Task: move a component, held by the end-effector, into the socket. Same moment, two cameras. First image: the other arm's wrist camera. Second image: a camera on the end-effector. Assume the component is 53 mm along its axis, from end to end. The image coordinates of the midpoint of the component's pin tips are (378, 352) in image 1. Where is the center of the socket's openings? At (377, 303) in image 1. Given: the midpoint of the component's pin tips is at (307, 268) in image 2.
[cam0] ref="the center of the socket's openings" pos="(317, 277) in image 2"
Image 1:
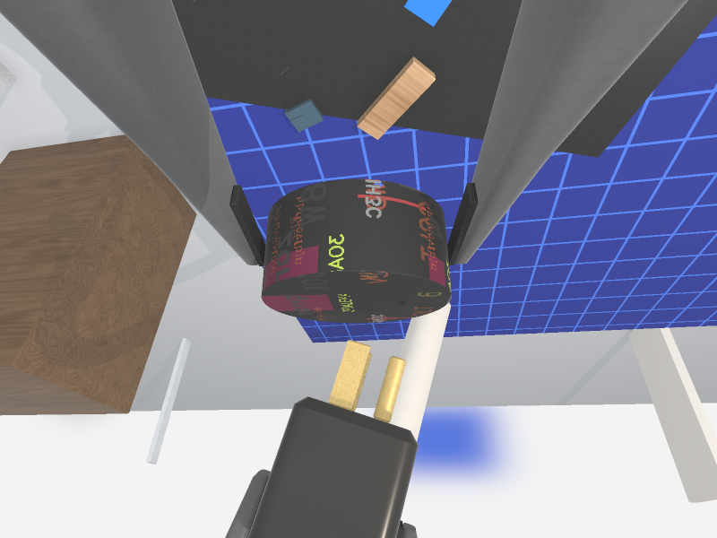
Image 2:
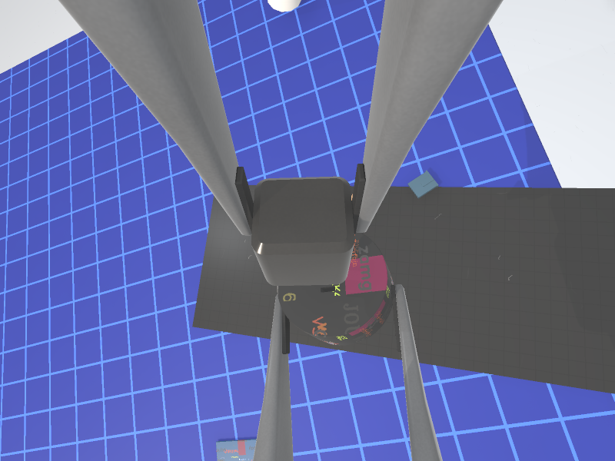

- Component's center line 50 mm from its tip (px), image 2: (302, 213)
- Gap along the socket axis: 14.4 mm
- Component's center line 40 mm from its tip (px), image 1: (333, 505)
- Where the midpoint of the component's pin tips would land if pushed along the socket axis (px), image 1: (377, 302)
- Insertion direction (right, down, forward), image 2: [0.33, 0.42, 0.84]
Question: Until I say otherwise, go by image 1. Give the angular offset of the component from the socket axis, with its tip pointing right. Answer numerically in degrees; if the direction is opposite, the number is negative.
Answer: +18
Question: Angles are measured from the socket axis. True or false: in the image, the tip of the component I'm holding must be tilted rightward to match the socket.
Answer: False
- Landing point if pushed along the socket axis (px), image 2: (317, 278)
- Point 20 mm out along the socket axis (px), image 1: (378, 372)
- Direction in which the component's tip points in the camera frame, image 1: [0.30, -0.90, 0.32]
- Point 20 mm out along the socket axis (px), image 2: (303, 263)
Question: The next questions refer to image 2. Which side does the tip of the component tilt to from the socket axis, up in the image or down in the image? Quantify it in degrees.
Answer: 0 degrees
